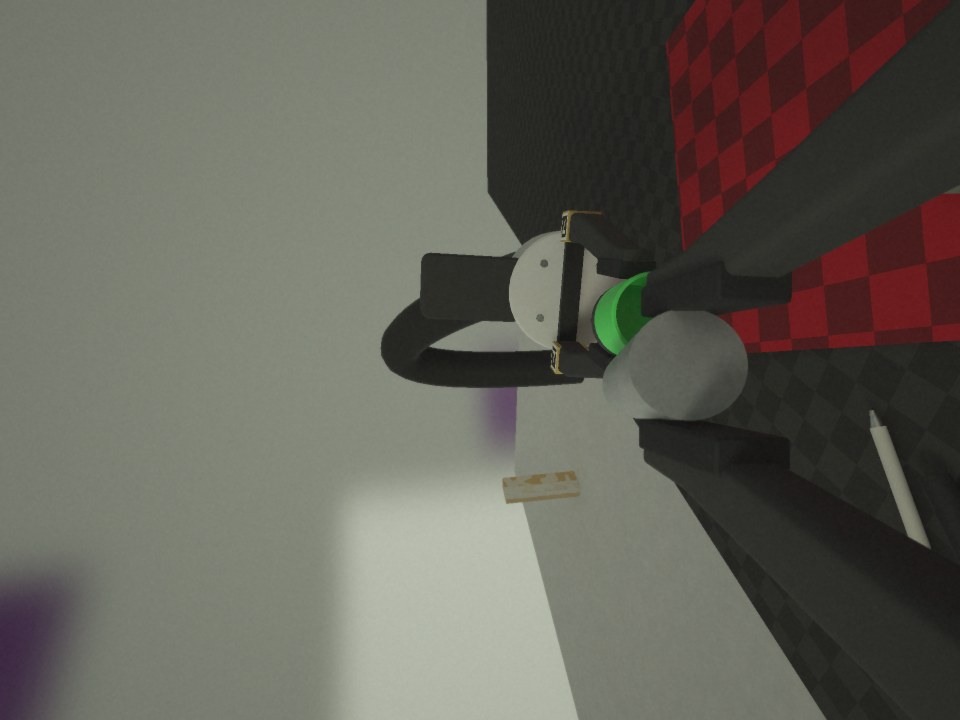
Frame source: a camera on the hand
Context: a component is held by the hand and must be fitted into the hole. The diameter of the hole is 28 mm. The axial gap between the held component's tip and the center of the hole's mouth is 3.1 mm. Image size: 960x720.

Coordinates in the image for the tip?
(637, 384)
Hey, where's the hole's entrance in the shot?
(654, 314)
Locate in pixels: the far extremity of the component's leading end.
(672, 380)
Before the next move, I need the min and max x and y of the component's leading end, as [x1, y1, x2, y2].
[602, 351, 672, 418]
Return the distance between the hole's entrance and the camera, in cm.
18.3 cm
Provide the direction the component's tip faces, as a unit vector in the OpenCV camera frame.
[0.17, 0.11, 0.98]
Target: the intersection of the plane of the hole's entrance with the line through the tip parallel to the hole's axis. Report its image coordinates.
(633, 384)
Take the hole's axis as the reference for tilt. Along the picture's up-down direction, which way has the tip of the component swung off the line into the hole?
Downward
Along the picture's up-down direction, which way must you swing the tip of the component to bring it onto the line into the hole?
Upward
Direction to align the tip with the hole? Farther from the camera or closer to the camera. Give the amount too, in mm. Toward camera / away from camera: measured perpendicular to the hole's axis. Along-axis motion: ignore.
Farther, 9.7 mm
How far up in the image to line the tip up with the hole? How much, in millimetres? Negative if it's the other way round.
24.2
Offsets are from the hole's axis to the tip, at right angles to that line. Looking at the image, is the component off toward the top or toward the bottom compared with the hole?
It's off toward the bottom of the image.
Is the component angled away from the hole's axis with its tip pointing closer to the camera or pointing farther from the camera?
Farther
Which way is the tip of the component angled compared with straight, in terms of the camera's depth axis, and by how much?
Away from the camera, 12°
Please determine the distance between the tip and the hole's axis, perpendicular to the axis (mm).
26.1 mm
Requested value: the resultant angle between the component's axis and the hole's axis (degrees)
13°
